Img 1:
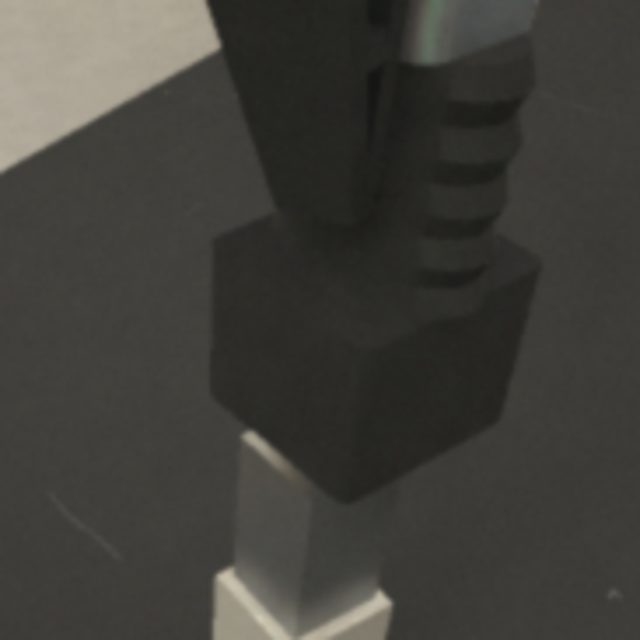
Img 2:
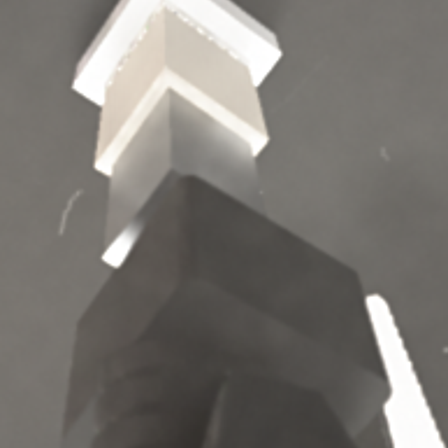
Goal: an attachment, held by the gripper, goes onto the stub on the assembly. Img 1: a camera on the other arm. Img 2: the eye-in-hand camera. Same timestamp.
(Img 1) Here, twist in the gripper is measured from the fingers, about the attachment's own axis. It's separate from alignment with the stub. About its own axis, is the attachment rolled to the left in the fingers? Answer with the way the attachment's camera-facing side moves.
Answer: yes

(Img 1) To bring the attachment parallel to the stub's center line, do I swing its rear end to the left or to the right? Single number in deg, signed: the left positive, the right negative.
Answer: -1

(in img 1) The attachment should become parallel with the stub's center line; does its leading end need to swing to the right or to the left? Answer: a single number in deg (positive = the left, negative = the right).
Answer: 1

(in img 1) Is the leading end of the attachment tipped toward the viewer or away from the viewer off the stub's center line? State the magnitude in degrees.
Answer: 1° away

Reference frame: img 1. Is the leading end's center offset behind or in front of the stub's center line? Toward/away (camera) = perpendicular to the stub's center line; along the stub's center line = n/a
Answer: in front

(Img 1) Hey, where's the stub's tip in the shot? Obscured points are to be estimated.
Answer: [322, 446]

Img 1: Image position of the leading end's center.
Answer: [351, 405]

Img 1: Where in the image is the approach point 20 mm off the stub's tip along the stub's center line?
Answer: [337, 329]

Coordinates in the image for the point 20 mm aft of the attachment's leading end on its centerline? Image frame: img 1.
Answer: [369, 275]

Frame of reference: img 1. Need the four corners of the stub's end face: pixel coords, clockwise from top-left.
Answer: [241, 435], [330, 396], [405, 457], [312, 501]

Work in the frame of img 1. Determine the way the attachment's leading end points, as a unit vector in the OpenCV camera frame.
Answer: [0.06, 0.71, 0.71]

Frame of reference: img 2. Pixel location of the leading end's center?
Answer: [217, 303]

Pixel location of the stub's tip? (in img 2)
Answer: [186, 245]

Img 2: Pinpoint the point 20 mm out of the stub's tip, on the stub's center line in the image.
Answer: [190, 326]

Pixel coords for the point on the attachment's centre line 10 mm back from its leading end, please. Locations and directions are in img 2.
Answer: [220, 349]

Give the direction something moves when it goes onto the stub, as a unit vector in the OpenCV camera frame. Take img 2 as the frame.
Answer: [-0.09, -0.57, 0.81]

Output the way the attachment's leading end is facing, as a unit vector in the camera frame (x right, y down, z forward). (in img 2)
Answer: [-0.08, -0.59, 0.80]

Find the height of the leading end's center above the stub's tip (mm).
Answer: 10.6

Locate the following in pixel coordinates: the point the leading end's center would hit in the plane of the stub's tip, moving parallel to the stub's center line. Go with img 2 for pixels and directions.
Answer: [213, 262]

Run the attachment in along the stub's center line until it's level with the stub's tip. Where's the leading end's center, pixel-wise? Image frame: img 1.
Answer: [342, 465]

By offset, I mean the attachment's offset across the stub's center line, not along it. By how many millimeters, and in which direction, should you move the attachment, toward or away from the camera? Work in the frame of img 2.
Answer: 3.0 mm toward the camera

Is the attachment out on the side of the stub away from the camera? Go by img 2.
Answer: Yes
